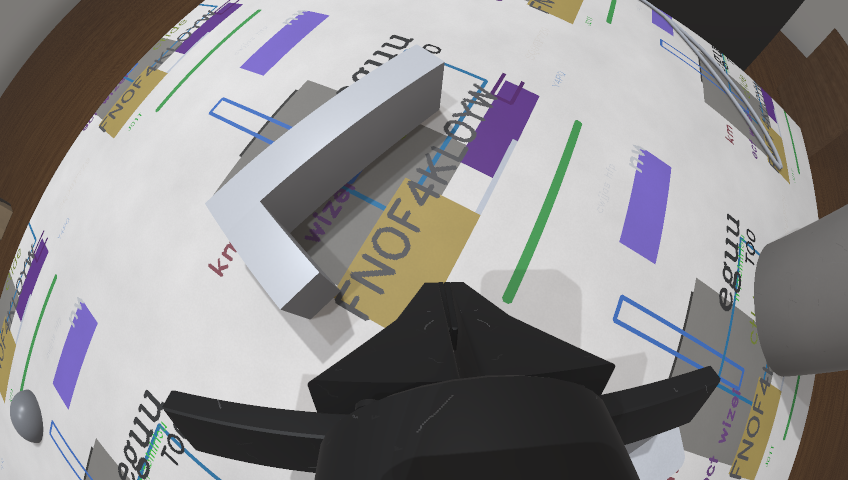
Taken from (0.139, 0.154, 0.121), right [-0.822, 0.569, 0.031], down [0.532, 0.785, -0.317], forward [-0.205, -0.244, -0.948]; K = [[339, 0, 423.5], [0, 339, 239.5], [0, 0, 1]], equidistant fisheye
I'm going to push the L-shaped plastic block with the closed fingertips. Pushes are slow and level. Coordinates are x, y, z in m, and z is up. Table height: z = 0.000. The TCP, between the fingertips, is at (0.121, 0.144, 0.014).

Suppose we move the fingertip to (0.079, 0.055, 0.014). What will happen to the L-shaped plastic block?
It slides, and turns counterclockwise by about 20° (seen from above).
